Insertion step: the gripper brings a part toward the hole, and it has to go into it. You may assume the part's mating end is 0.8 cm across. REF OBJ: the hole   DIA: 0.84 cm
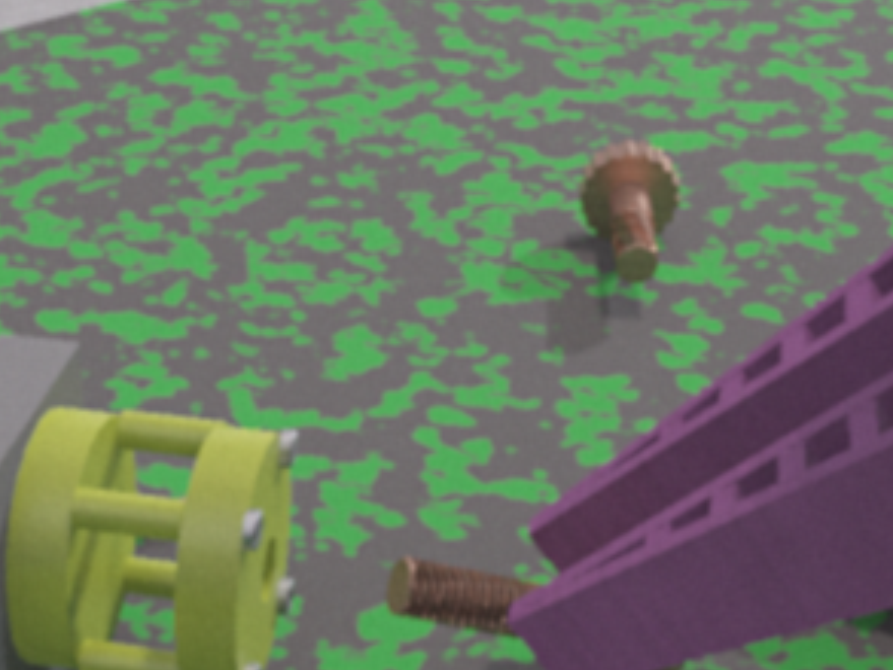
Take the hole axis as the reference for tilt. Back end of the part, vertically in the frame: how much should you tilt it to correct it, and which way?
3°, up

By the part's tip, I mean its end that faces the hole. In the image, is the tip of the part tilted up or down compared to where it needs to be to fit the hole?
up

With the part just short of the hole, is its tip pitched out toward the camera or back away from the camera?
Out toward the camera

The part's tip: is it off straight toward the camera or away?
Toward, by 28°.
